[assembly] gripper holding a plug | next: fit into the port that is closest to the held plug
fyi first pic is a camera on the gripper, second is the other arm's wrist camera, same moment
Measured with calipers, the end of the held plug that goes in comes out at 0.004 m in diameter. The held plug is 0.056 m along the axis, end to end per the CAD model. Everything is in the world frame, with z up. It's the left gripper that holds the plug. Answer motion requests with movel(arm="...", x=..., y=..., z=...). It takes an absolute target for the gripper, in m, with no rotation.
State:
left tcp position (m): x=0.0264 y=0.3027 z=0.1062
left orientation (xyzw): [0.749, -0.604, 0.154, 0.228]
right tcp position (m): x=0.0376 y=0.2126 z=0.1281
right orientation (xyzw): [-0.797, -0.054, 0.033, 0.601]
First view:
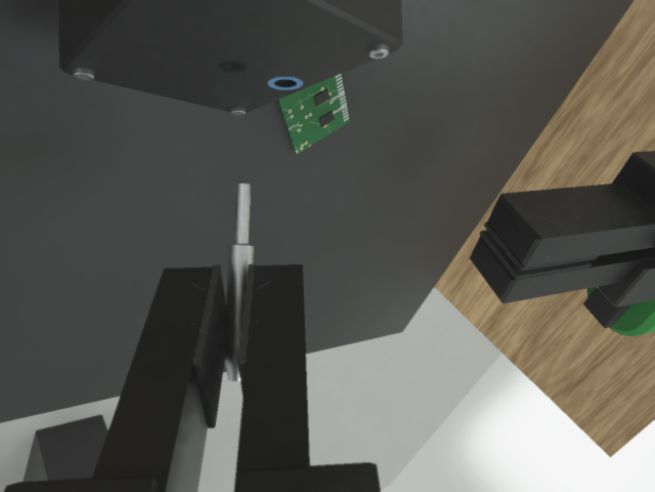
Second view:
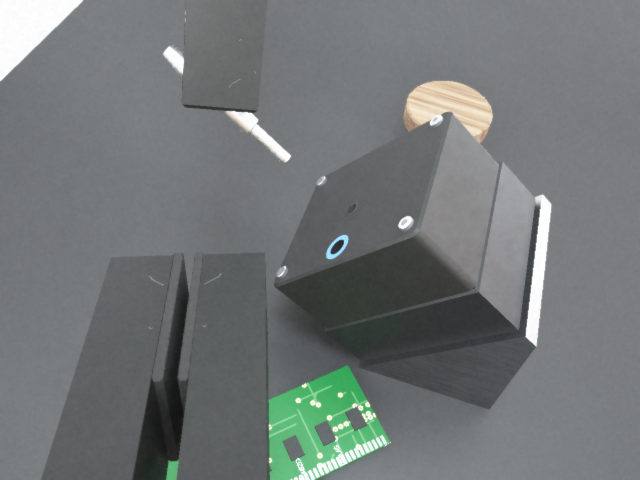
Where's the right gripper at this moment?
x=0.0376 y=0.2126 z=0.1281

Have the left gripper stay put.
movel(arm="left", x=0.0264, y=0.3027, z=0.1062)
